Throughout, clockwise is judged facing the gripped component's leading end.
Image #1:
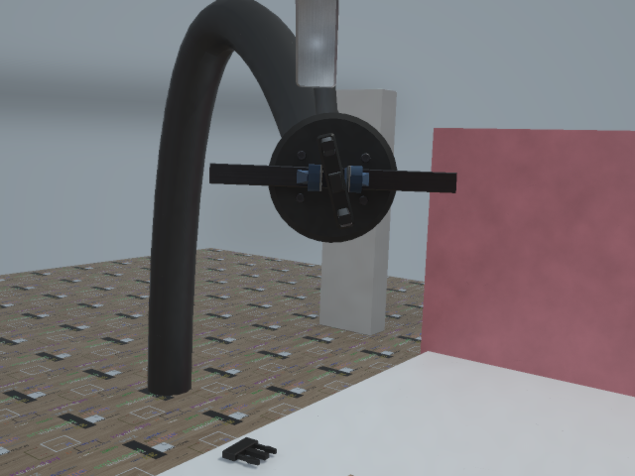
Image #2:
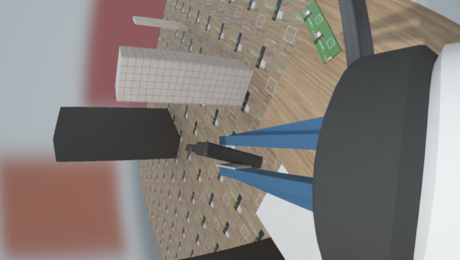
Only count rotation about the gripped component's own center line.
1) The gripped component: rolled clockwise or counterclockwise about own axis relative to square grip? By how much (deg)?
Counterclockwise, 15°
